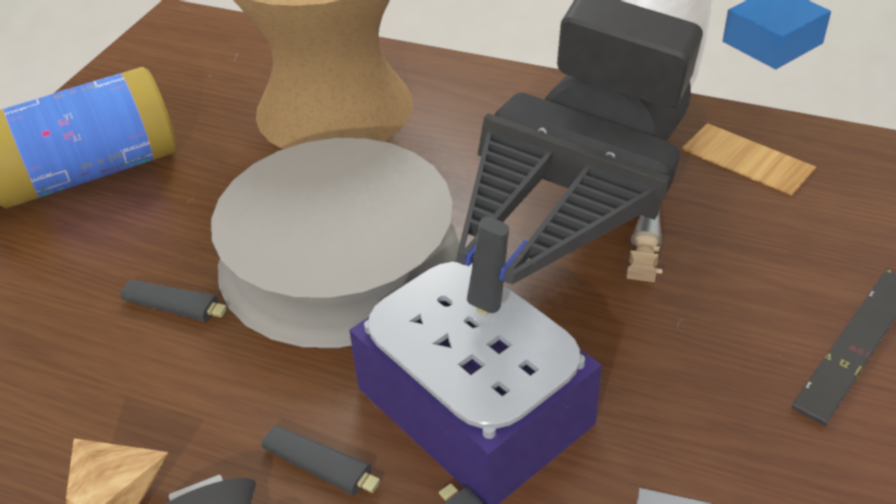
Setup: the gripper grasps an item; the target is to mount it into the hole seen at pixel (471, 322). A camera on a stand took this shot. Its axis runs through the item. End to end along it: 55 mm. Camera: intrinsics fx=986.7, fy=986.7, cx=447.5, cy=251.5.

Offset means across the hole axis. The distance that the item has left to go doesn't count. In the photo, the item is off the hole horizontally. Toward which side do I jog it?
The left side
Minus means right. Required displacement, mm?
5 mm
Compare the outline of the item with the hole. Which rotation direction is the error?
Counterclockwise
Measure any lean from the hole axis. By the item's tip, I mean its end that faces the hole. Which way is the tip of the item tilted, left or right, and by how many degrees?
Left, 6 degrees
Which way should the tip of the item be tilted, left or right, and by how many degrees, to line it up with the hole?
Right, 6 degrees
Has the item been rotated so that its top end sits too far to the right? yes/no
yes
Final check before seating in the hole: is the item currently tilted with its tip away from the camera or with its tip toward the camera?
It is tilted with its tip 7° away from the camera.
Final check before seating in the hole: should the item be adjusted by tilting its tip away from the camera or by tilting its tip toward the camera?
It should be adjusted by tilting its tip 7° toward the camera.
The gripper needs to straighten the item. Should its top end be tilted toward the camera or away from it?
away
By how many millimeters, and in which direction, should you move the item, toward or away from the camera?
3 mm toward the camera
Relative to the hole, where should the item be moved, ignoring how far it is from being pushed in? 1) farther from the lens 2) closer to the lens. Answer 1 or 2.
2
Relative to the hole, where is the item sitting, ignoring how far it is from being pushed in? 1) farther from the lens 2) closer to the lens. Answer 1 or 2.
1
